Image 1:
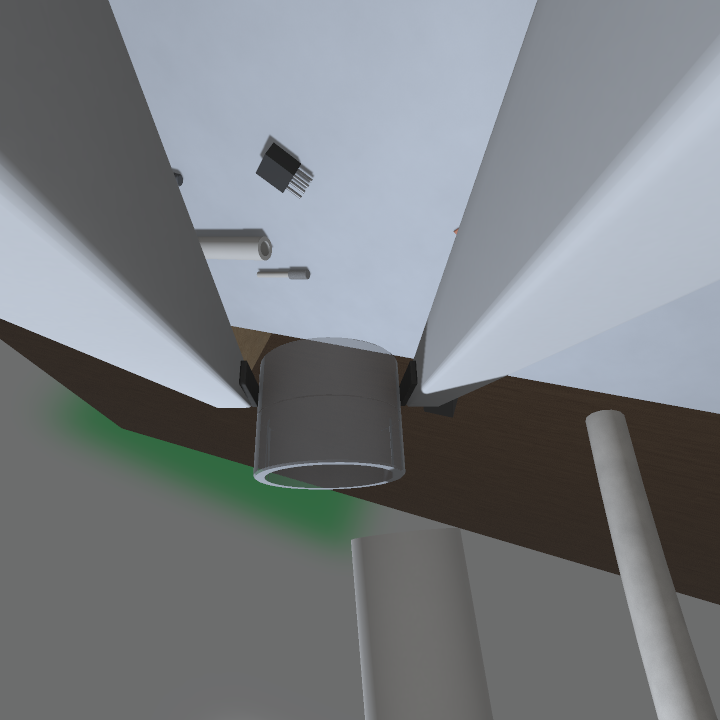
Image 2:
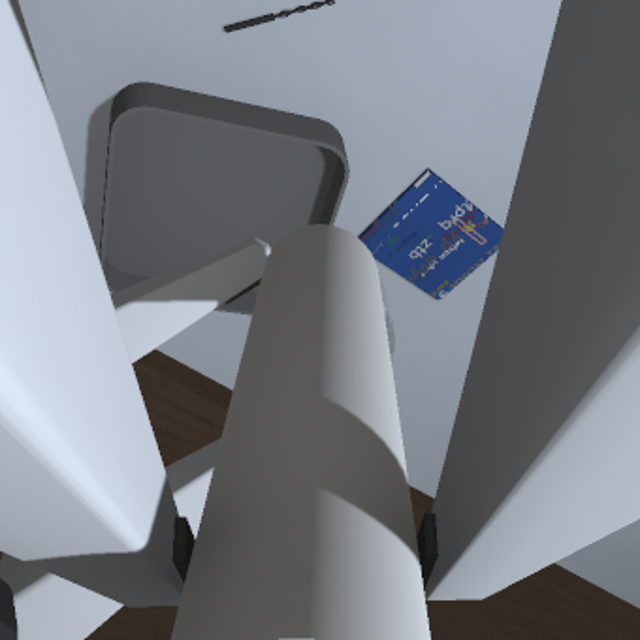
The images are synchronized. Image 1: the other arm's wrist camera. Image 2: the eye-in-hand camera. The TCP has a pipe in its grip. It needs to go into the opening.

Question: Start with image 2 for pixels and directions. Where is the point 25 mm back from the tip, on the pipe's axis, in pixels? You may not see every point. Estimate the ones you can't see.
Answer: [319, 324]

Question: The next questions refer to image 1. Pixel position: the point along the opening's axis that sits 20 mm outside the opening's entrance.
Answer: [330, 579]

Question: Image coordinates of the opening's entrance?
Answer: [330, 477]

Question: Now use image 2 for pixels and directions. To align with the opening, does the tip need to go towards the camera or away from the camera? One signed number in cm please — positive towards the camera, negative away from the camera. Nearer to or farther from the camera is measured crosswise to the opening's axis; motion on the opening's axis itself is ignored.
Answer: -1.90

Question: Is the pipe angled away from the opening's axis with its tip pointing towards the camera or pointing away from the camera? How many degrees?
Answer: 3.0° away

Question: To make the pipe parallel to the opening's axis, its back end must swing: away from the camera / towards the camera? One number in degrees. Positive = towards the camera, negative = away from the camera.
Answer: -3.0

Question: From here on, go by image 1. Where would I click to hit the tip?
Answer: [405, 534]

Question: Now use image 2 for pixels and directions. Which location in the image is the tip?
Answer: [321, 283]

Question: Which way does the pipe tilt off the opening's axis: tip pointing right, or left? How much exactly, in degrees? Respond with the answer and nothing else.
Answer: 1.7° right

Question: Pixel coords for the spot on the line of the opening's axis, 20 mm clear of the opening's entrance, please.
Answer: [328, 382]

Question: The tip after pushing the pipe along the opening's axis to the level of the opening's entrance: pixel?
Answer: [320, 265]

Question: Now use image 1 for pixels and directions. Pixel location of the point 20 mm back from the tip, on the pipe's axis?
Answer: [418, 636]

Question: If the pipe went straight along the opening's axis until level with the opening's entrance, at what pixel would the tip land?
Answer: [401, 482]

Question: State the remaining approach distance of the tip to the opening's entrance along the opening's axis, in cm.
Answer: 1.16 cm

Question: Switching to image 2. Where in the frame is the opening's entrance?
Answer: [326, 344]

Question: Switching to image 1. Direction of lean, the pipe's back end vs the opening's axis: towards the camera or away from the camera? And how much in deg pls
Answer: 0.3° away
